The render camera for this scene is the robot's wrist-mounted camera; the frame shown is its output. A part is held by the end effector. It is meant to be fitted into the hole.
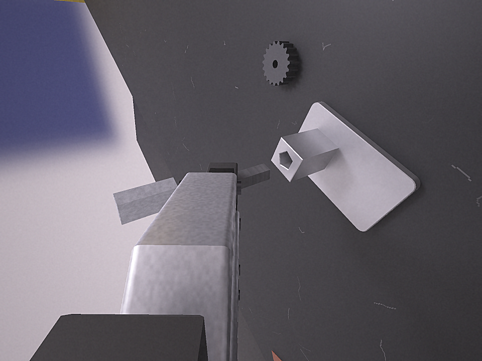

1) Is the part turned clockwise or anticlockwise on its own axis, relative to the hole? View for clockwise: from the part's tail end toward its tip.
Anticlockwise
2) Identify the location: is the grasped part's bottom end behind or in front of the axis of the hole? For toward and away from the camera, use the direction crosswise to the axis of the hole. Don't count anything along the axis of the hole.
Behind
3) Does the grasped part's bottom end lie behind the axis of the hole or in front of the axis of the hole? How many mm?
Behind, 10.9 mm
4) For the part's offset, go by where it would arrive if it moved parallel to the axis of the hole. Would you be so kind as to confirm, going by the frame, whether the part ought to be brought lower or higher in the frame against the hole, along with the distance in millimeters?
Higher, 3.2 mm
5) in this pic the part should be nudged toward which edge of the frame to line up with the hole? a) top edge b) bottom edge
a
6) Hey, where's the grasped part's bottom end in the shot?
(266, 171)
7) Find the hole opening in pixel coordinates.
(285, 160)
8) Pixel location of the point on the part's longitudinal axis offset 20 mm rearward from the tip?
(239, 180)
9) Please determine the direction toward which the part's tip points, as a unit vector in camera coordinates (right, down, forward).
[0.82, -0.26, 0.50]
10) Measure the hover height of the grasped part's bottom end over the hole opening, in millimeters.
8.2 mm
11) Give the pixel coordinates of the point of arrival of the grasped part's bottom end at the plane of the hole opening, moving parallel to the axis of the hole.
(275, 168)
